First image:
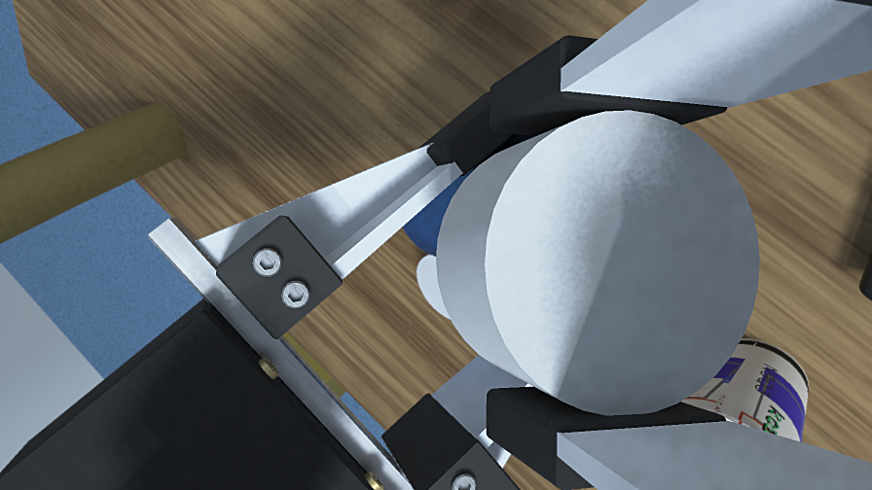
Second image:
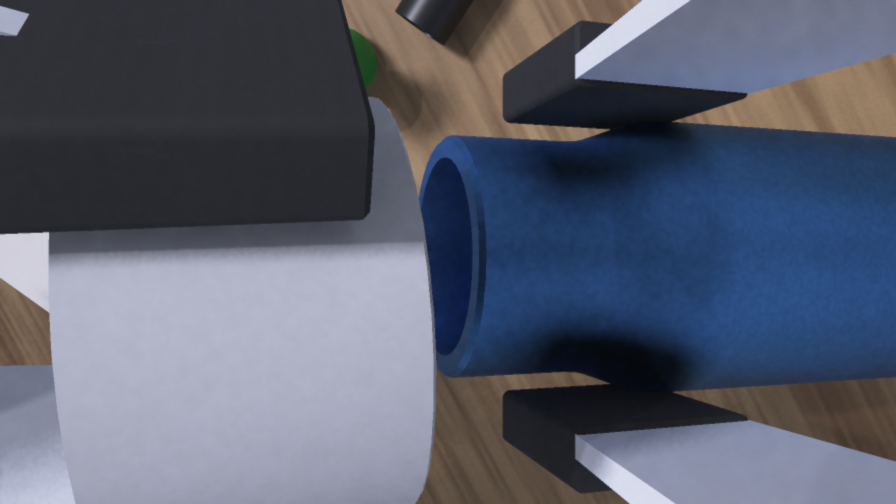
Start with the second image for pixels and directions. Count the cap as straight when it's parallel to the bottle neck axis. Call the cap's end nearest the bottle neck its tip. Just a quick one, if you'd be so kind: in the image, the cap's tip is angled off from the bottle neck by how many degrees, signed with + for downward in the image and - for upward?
-4.2°
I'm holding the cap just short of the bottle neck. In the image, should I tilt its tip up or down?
Down
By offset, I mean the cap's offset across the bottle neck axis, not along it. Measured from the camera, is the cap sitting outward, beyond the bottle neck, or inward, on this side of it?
Inward
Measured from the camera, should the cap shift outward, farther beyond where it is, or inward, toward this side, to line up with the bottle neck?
Outward
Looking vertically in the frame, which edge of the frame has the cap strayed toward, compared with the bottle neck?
The bottom edge
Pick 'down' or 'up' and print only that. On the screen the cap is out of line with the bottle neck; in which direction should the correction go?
up
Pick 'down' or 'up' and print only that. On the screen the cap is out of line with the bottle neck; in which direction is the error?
down
